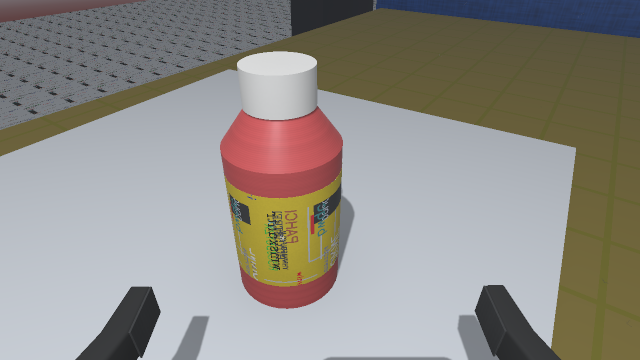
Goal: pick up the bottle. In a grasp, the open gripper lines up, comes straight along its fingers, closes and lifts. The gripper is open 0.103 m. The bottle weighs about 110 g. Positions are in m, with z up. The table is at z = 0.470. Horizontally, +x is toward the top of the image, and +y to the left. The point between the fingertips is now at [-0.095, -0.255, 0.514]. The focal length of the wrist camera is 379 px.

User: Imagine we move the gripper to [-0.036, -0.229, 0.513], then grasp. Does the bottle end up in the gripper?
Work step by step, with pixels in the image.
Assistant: Open fingertips: [147, 193] and [376, 193]
Their height above the table: 0.043 m
Way in: clear.
The fingers overlap it by 0.029 m from their tips.
Width at the pads: 0.048 m
Once gripped, the pads press on it head-on.
Weight: about 110 g
Center of mass: [285, 197]
The pads can hold that.
Answer: Yes.
